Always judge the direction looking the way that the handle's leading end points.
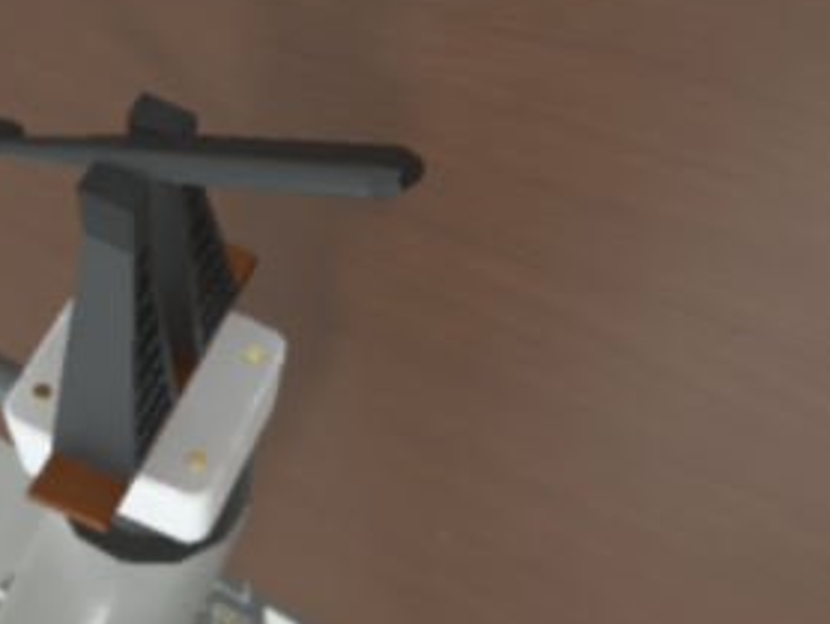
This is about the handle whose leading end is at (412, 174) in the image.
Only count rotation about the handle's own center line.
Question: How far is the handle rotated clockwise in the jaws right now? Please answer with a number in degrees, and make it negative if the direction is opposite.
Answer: -26
